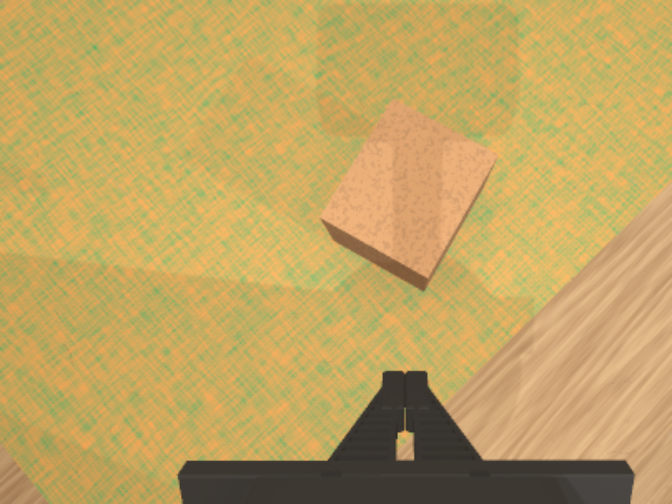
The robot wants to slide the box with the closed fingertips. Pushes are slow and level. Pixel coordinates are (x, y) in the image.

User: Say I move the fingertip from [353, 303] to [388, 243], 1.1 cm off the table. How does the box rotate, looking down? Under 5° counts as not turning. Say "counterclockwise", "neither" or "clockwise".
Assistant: neither
